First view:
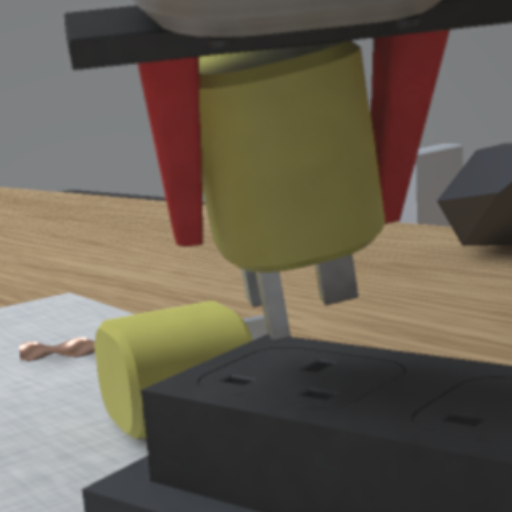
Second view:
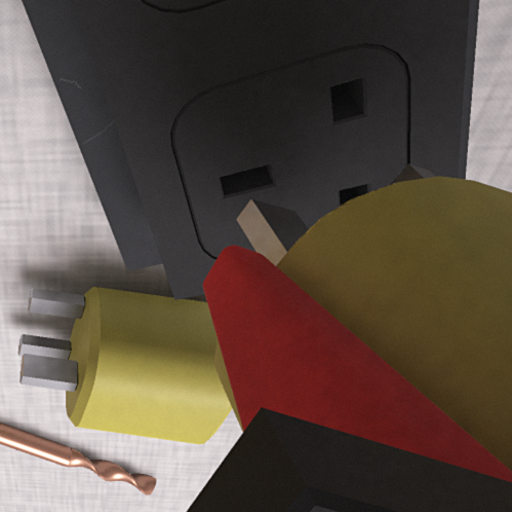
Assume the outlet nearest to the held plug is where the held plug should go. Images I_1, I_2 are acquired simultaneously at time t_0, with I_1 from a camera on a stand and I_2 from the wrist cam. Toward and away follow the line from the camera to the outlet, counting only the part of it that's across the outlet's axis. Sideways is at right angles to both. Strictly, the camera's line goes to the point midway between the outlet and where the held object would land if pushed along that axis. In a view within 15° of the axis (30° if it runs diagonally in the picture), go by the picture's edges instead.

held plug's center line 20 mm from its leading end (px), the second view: (374, 318)
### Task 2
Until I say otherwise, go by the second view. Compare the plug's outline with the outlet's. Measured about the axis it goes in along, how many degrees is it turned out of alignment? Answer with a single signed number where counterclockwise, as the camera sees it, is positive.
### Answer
-43 degrees
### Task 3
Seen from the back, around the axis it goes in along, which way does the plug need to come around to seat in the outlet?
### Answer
Counterclockwise
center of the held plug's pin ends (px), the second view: (304, 224)
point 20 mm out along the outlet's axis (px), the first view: (295, 291)
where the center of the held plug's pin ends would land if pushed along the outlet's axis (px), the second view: (278, 164)
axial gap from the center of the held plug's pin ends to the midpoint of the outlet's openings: 15.8 mm
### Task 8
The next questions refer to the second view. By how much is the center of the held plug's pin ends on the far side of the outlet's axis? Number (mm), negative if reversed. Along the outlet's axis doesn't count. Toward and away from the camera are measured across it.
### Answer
-2.3
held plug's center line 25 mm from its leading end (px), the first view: (290, 203)
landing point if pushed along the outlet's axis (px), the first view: (311, 373)
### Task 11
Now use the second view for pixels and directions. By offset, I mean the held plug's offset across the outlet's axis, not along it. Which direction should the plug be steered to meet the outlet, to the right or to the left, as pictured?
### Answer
It should be steered to the right.
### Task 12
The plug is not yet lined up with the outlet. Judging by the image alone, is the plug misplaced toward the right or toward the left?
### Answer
Toward the left
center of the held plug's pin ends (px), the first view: (308, 308)
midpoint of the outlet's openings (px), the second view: (291, 170)
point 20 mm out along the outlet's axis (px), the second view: (326, 248)
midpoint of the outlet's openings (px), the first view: (299, 374)
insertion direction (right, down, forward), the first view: [0.10, 0.96, 0.27]
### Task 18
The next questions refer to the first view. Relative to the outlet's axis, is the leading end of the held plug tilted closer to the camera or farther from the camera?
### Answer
farther
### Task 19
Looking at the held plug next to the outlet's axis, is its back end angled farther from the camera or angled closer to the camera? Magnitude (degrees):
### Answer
8 deg closer
